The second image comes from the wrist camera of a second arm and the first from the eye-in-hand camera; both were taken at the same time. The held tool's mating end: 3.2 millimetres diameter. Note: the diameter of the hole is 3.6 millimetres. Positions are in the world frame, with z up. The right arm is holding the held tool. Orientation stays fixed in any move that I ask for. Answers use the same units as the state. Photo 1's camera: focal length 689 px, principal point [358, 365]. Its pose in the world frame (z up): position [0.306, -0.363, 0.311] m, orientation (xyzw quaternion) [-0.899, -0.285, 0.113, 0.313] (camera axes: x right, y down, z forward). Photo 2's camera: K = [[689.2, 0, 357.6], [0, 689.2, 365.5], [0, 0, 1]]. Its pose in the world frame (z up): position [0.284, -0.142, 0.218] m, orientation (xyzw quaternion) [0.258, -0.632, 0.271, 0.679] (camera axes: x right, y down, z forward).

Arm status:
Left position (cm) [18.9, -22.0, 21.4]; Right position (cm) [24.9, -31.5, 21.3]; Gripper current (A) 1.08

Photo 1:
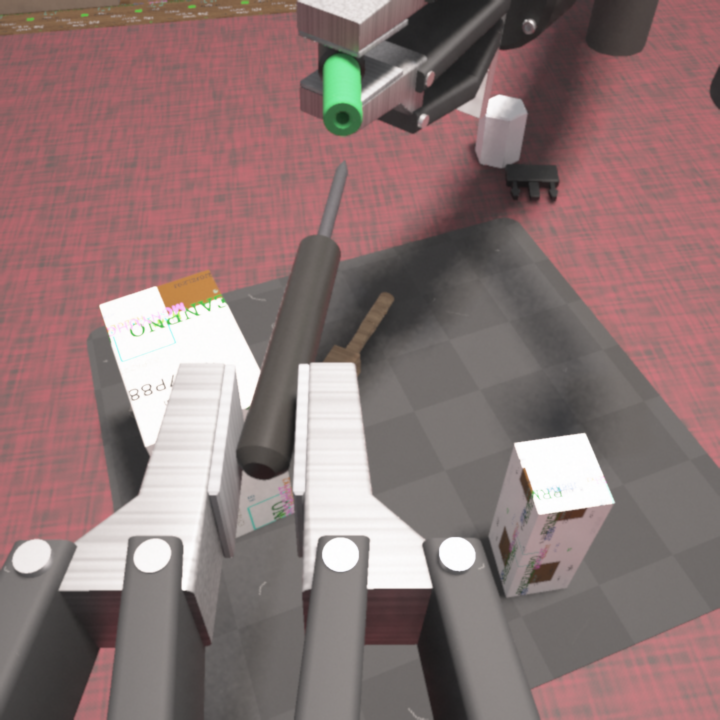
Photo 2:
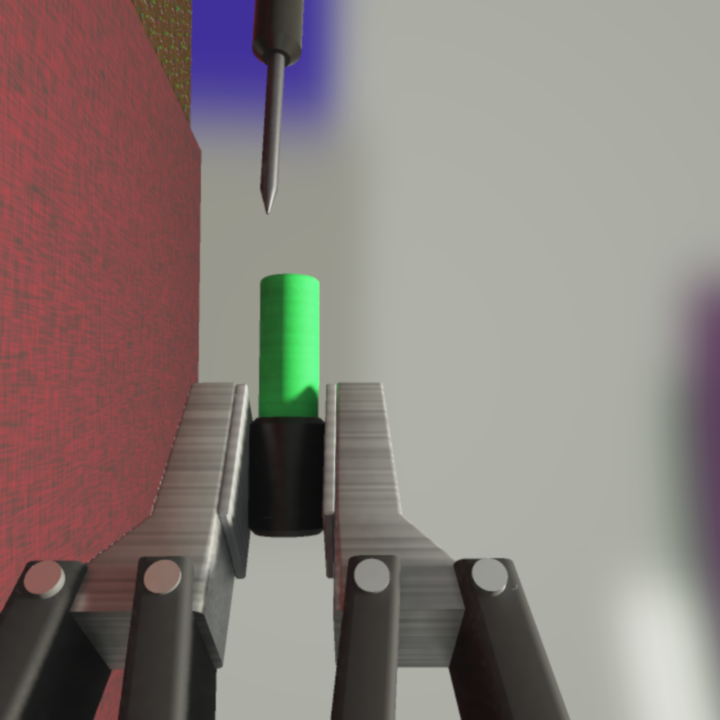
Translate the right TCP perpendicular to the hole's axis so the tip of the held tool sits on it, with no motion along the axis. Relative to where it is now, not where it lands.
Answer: [0.0, 0.0, 0.4]
